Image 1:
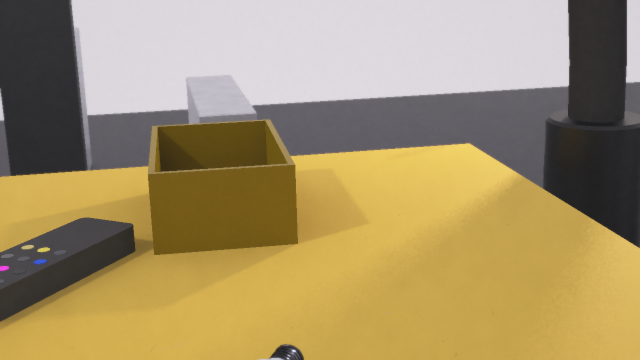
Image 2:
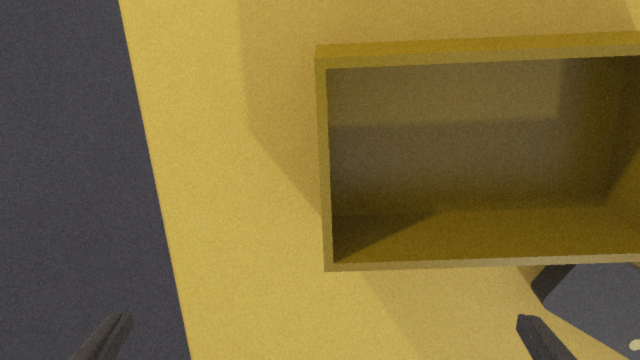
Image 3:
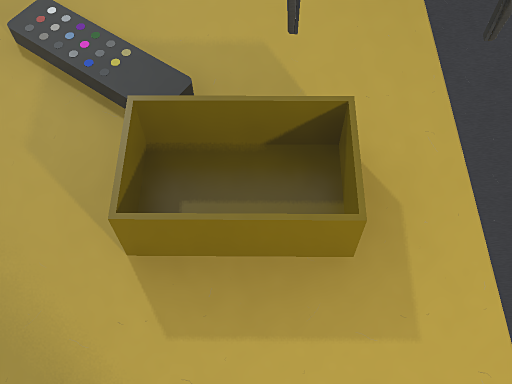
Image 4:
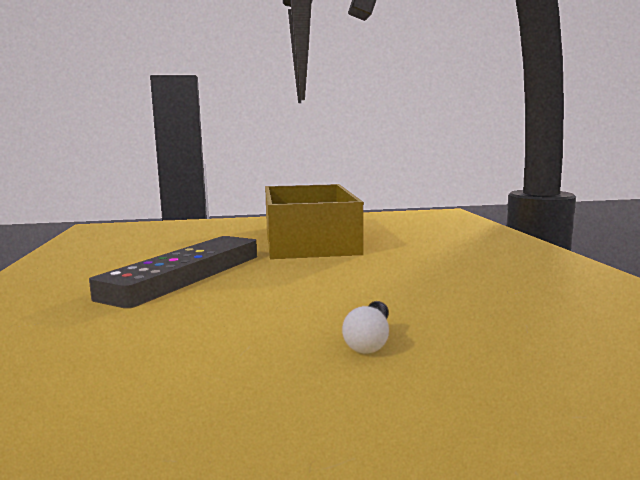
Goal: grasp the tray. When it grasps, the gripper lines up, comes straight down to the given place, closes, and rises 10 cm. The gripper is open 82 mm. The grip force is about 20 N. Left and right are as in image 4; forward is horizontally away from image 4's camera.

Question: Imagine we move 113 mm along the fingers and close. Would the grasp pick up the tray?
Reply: Yes.
